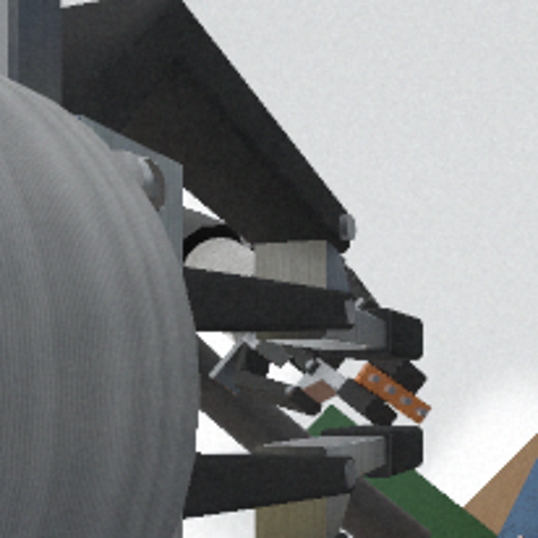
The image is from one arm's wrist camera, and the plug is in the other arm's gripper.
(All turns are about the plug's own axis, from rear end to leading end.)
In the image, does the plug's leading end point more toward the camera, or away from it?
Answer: Toward
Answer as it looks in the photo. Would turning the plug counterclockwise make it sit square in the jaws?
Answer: No
